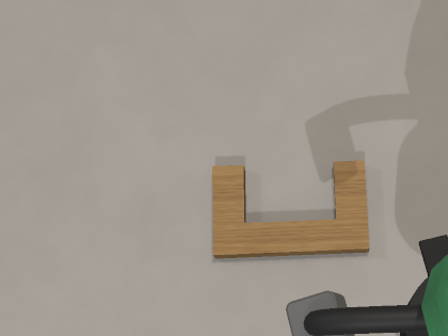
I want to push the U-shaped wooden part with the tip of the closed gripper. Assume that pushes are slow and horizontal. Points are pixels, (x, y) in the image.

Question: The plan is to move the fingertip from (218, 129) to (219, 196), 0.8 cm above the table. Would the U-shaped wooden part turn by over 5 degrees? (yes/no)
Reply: yes
